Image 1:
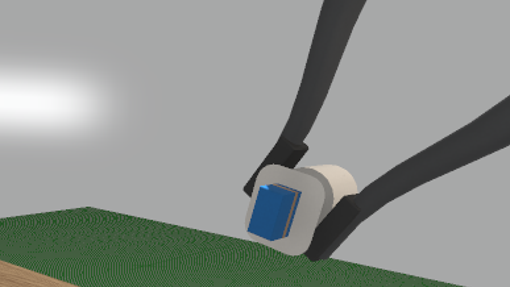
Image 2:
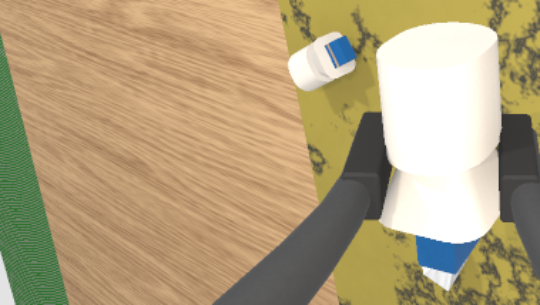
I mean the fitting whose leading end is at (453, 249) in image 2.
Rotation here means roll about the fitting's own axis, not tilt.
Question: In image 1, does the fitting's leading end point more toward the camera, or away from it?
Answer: Toward

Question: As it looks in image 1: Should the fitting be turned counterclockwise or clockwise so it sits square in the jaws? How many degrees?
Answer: 23.3 degrees clockwise

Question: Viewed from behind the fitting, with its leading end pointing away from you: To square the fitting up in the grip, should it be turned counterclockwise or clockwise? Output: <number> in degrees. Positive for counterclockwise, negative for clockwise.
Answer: 23.3

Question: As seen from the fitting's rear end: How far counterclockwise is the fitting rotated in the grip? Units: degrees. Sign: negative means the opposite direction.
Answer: -23.3

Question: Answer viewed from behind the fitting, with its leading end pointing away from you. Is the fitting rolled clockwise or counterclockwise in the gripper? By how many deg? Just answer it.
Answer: 23.3 degrees clockwise
